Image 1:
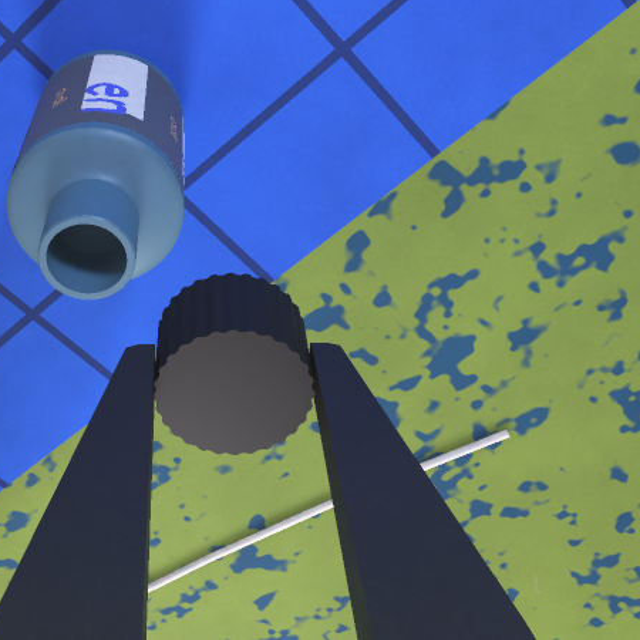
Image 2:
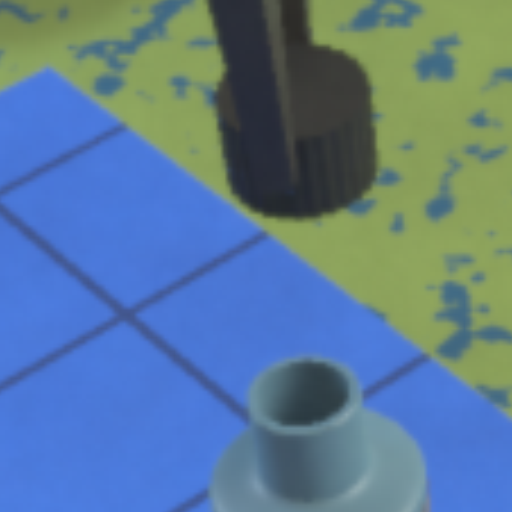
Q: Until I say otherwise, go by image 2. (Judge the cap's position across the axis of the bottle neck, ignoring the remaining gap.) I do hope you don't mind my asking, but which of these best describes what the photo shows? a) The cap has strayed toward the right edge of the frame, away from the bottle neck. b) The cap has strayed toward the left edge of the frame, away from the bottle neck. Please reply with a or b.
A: a

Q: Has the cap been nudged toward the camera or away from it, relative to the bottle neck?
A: Away from it

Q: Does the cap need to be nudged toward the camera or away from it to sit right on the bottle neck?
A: Toward it
